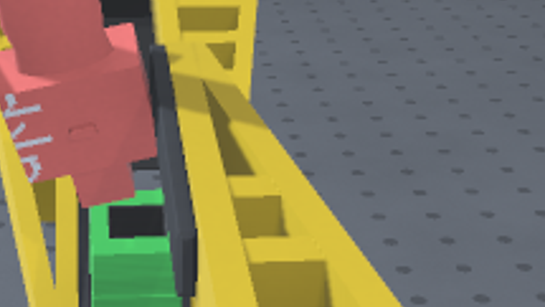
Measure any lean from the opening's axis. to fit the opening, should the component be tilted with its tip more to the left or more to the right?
left
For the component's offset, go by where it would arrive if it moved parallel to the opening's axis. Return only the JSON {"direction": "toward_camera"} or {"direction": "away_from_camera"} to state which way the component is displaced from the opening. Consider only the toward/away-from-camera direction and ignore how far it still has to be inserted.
{"direction": "toward_camera"}
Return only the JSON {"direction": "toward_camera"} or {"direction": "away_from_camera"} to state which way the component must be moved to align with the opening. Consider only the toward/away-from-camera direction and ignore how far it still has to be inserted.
{"direction": "away_from_camera"}
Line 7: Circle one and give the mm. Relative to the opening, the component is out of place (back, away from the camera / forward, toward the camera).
Forward, toward the camera, 1.9 mm
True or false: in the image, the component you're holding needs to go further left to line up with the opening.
False
